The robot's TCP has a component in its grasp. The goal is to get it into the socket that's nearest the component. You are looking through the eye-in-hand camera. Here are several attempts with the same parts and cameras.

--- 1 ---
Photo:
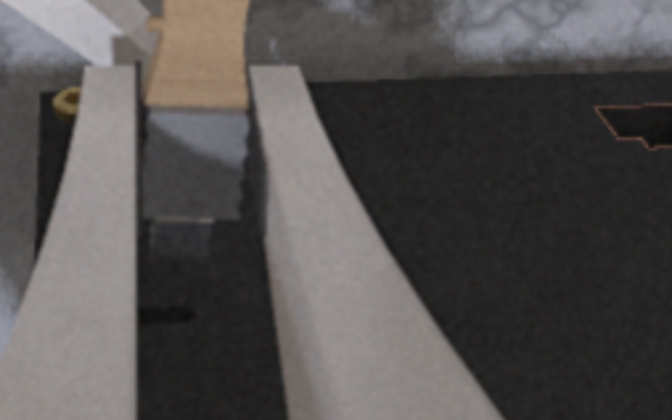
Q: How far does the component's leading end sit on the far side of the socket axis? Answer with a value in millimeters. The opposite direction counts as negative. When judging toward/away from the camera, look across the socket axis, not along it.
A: 0.4
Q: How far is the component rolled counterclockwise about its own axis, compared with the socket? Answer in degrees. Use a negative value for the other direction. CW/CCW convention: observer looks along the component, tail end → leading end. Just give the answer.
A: -0.7

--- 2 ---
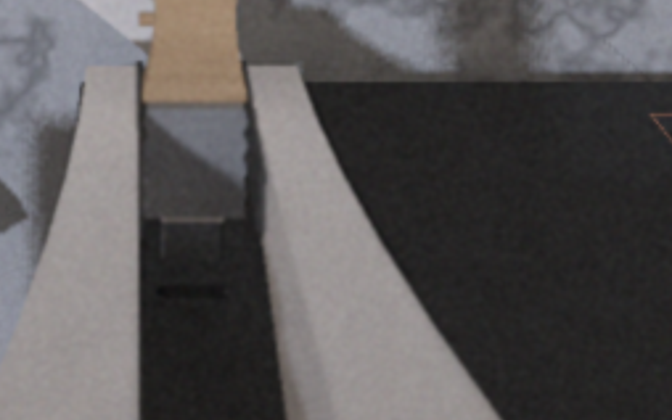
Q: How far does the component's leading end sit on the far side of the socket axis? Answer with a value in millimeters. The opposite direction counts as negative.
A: 0.0
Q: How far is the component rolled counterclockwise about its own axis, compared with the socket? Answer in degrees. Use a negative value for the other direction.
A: 0.0

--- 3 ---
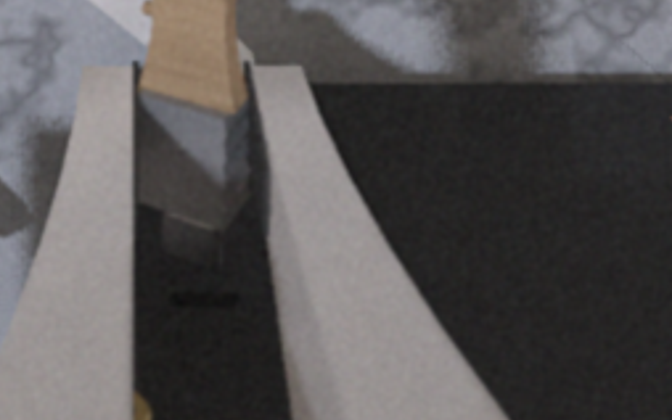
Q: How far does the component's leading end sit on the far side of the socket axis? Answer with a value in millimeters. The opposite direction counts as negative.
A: 3.2
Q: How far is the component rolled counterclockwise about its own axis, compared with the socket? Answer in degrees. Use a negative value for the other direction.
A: -28.2

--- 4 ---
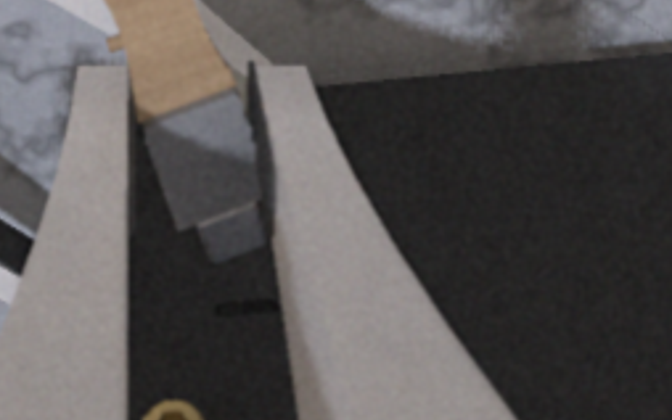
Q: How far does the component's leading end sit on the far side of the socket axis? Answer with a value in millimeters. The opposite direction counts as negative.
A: -4.6
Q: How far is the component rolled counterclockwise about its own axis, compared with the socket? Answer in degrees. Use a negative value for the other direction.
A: 8.3

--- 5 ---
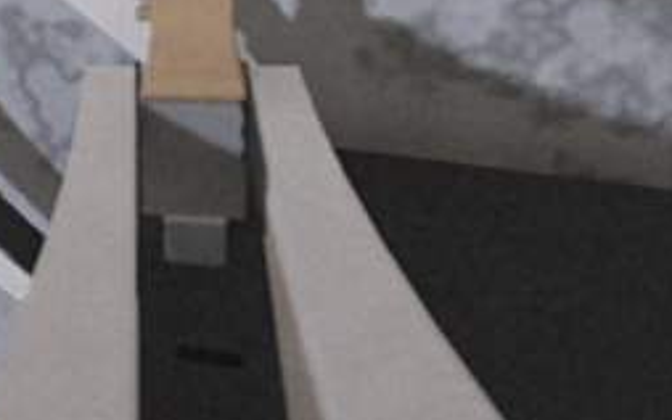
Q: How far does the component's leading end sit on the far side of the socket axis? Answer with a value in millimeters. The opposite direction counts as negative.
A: -1.0
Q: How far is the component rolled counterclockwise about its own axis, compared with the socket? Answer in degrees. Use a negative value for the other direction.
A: 5.4

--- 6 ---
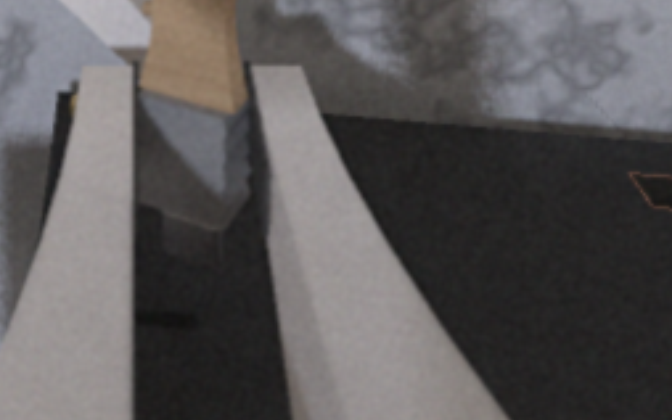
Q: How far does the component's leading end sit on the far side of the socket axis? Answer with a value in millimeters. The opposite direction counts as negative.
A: 3.1
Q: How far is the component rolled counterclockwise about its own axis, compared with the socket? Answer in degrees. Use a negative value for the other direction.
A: -28.5

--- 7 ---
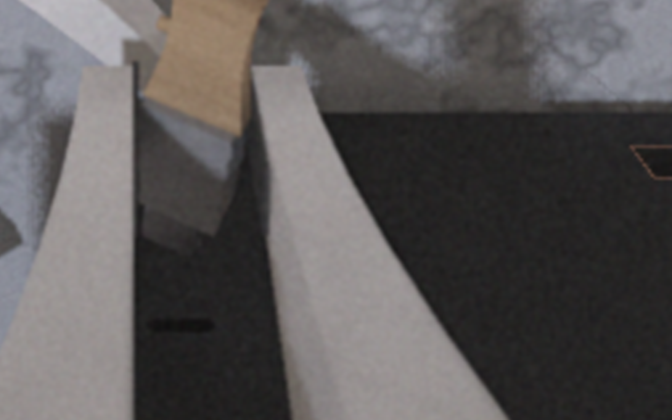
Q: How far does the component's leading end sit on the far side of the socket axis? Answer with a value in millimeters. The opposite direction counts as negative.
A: 0.4
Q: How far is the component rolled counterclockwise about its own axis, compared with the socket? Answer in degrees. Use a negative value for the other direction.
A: -23.4

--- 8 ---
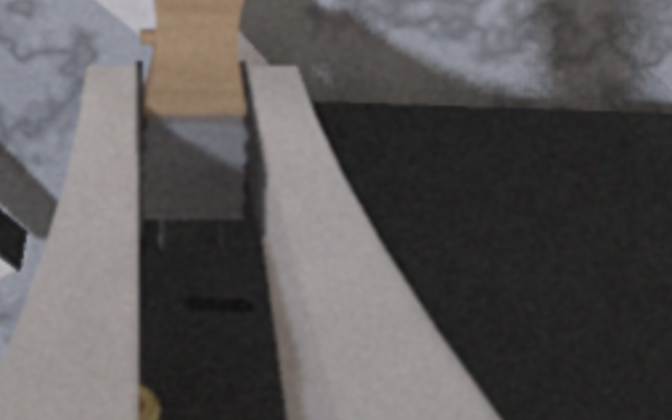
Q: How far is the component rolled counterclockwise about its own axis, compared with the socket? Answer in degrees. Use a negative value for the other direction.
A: 3.6
